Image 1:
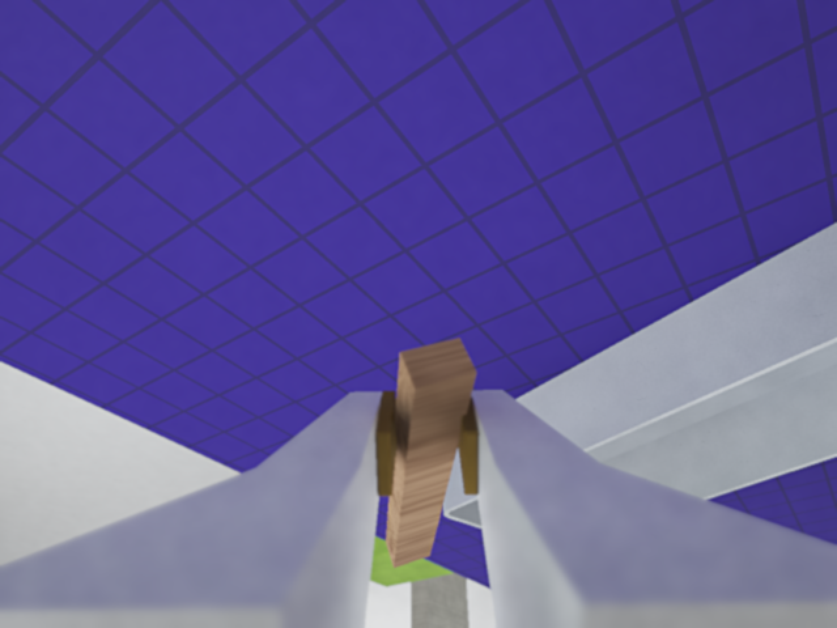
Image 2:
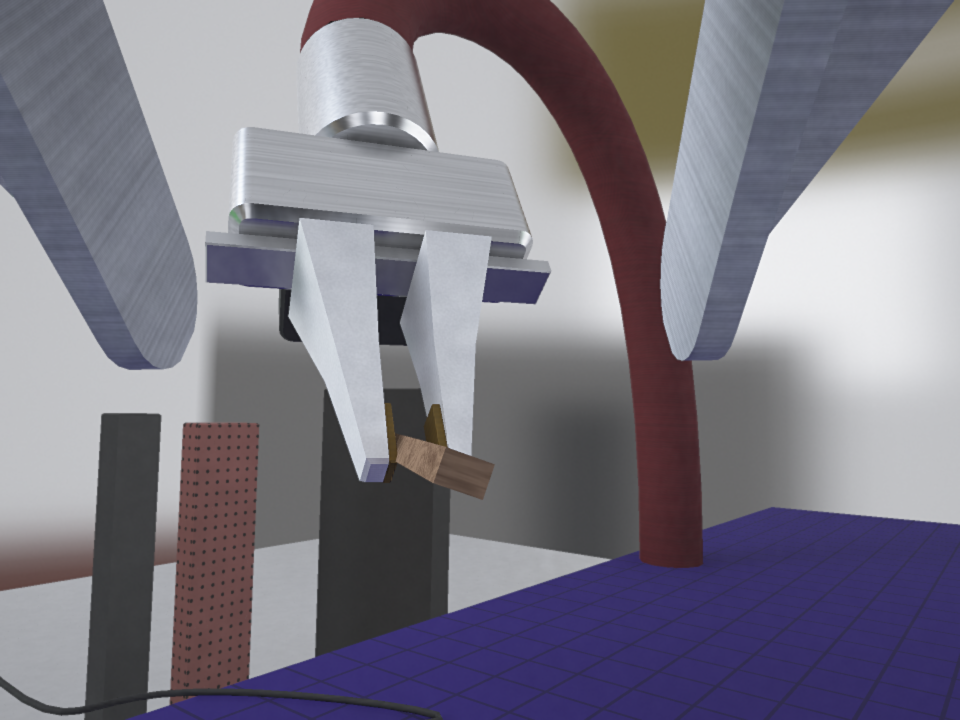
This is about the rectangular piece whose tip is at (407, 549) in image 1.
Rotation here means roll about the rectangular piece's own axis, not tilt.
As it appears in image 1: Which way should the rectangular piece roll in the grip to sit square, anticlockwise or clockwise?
clockwise
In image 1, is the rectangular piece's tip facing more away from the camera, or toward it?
away
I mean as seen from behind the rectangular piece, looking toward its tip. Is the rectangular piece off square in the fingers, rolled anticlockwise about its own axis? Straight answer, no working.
yes
